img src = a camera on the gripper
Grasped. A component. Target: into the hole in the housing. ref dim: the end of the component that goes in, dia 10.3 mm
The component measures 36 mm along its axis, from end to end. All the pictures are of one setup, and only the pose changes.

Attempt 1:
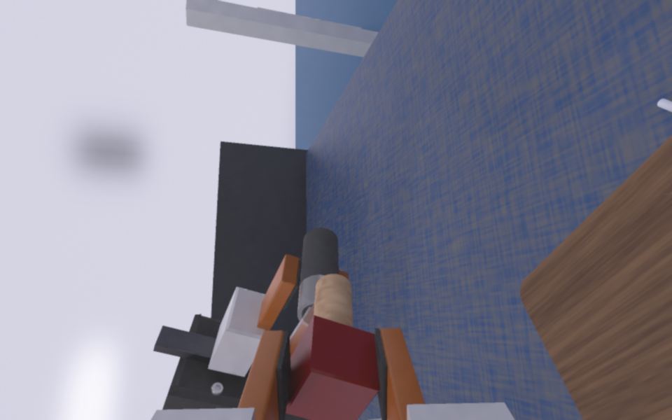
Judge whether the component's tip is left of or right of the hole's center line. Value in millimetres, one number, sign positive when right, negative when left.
4.4
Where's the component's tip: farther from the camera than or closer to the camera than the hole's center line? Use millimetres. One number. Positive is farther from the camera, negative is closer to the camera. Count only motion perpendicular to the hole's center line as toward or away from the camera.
-12.9
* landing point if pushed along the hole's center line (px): (333, 285)

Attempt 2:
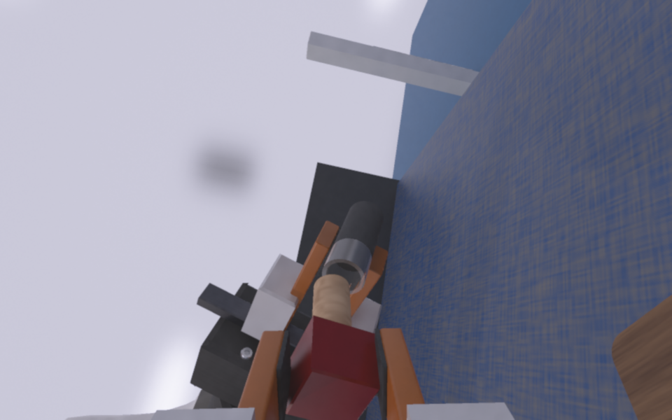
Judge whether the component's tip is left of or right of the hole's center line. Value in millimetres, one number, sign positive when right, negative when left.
-2.0
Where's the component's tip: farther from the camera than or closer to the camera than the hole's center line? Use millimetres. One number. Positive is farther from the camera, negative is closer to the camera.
1.8
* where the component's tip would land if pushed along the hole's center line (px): (335, 278)

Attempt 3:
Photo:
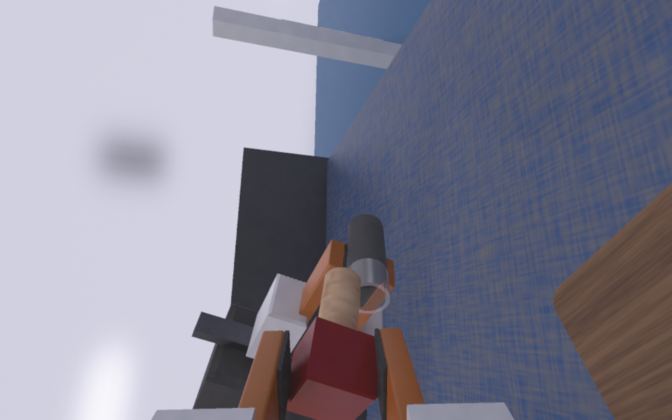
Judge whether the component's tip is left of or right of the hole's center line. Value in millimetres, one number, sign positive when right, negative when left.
-7.5
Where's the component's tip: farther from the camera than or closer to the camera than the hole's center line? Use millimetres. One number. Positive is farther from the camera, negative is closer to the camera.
-9.5
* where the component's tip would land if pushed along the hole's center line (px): (342, 274)

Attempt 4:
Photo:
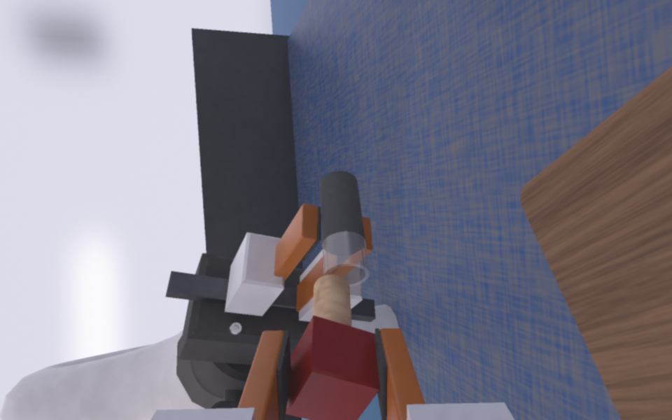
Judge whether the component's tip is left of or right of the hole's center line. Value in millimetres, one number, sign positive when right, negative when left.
-4.6
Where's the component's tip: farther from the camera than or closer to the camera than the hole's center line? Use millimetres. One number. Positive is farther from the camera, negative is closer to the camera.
3.0
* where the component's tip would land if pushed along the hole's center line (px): (331, 282)

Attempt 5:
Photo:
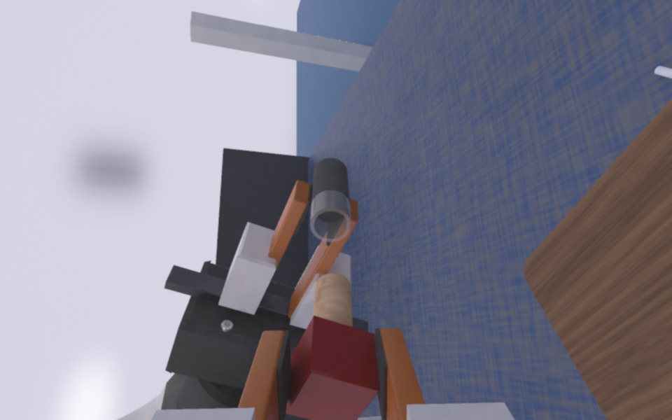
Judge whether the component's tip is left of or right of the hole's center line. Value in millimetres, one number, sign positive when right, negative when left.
0.6
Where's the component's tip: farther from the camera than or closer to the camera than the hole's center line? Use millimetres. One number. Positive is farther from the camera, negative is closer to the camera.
8.6
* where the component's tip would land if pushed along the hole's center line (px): (332, 247)

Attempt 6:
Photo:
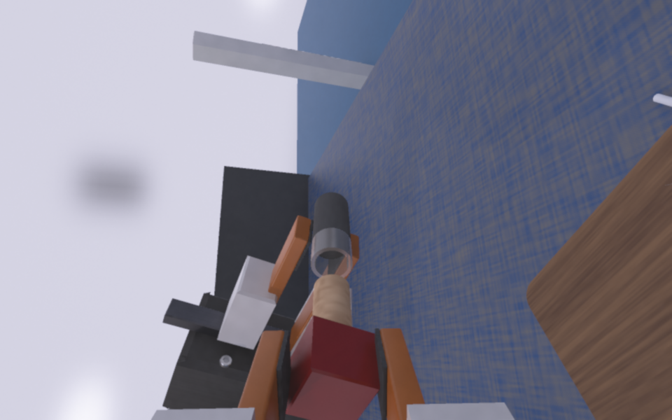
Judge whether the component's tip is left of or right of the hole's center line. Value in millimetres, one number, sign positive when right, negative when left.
0.0
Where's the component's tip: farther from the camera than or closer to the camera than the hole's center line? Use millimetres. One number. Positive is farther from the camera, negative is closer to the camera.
0.0
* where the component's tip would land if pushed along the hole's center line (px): (331, 264)
